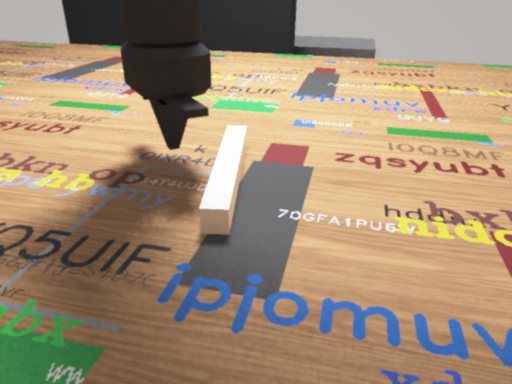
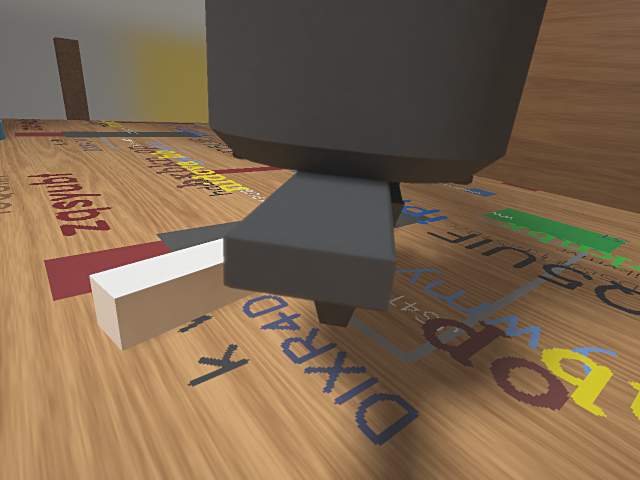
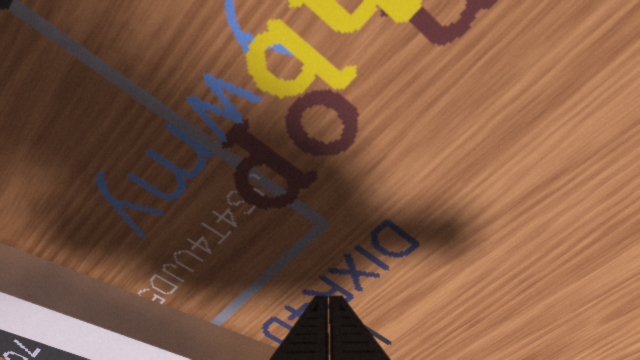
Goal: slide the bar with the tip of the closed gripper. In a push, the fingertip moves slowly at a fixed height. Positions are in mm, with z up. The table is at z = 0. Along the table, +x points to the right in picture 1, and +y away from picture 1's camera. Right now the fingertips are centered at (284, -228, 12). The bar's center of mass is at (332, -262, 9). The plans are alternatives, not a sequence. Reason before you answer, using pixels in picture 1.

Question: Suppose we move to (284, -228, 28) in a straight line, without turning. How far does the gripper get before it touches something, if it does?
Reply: Path of the gripper's tip: (173, 147) to (171, 128)
Height above the table: 12 mm to 28 mm
Nothing is in the way.
Answer: All the way

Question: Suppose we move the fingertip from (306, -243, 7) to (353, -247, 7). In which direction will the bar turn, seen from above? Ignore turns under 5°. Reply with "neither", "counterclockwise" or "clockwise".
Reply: Center of mass: (228, 168)
Path: (198, 160) to (257, 163)
Looking along the push, its line passes 17 mm left of the center of mass.
Pushing on the left turns it clockwise.
Answer: clockwise

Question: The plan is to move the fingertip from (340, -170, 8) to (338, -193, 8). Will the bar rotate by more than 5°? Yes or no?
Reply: Center of mass: (228, 168)
Path: (242, 129) to (239, 137)
Looking along the push, its line passes 1 mm left of the center of mass.
That leaves almost no lever to turn it.
Answer: No

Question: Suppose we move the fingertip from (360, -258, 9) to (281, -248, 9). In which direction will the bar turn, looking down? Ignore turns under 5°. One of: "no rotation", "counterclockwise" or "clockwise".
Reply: Center of mass: (228, 168)
Path: (266, 166) to (165, 160)
Looking along the push, its line passes 8 mm right of the center of mass.
Pushing on the right turns it counterclockwise.
Answer: counterclockwise

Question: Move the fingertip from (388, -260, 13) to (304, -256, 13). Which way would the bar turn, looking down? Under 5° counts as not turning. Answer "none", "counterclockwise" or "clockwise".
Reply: Center of mass: (228, 168)
Path: (303, 162) to (192, 159)
Looking along the push, its line passes 5 mm right of the center of mass.
Pushing on the right turns it counterclockwise.
Answer: counterclockwise
